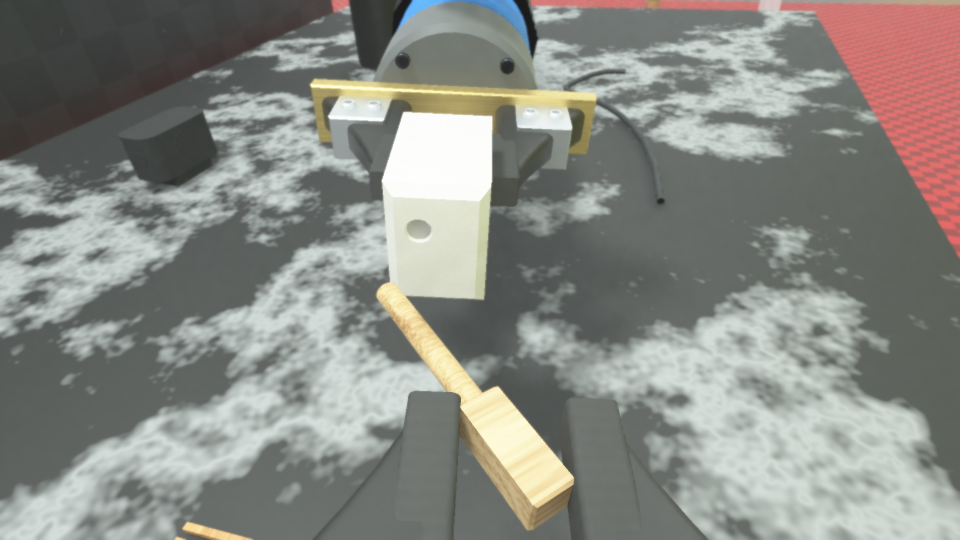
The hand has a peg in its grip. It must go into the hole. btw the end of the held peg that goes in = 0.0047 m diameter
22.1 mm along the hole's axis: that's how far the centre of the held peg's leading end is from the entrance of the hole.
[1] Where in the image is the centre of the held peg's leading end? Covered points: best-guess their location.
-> (387, 292)

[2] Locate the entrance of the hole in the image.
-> (418, 231)

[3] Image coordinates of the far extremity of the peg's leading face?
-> (386, 301)

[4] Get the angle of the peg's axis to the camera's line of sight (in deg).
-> 47°

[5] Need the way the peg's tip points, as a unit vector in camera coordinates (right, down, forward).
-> [-0.55, -0.55, 0.63]

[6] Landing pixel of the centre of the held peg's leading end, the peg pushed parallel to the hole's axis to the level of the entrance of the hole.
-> (401, 229)

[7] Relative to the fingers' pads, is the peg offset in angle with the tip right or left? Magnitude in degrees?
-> left, 35°

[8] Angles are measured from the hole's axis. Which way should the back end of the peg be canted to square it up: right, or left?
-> It should be canted left.

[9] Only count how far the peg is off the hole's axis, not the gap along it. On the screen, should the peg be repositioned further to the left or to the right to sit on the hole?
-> It should be repositioned further to the right.

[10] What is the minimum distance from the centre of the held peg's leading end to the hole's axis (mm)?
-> 4.0 mm
